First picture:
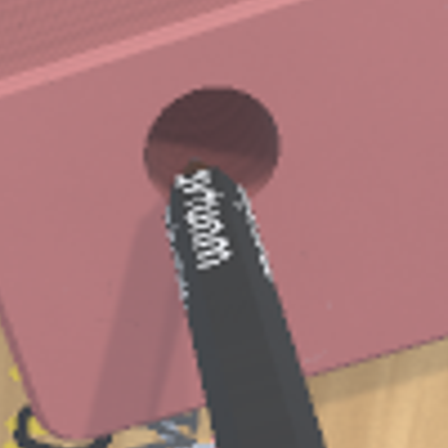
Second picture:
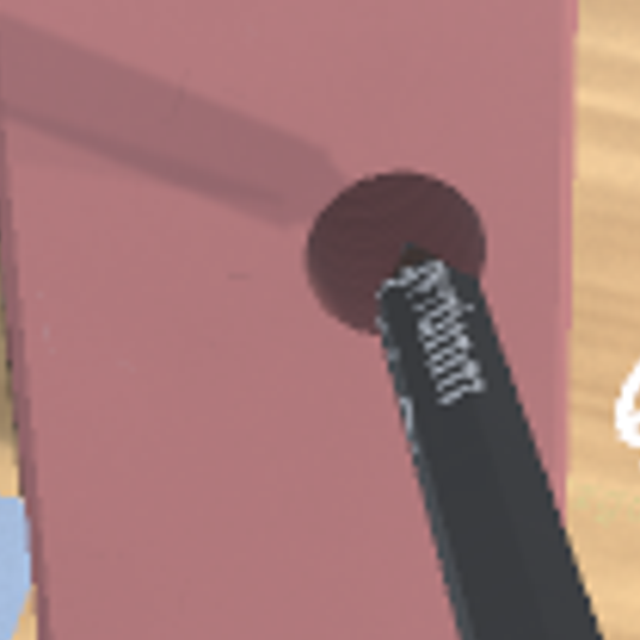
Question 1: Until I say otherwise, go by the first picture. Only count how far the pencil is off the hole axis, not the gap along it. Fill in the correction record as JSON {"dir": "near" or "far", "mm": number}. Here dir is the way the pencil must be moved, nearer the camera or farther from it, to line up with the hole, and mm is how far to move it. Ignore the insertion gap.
{"dir": "far", "mm": 0.7}
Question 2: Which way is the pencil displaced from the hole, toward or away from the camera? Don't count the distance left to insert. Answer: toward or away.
toward
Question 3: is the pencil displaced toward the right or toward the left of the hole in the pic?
toward the left
